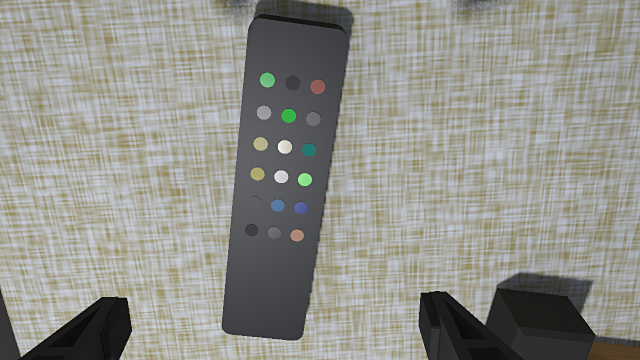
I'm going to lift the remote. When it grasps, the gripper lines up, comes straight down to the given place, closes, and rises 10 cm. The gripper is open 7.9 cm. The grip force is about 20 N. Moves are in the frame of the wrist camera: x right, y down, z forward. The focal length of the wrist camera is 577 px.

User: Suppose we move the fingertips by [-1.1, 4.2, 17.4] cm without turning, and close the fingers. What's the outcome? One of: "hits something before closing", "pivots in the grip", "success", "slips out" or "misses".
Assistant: success
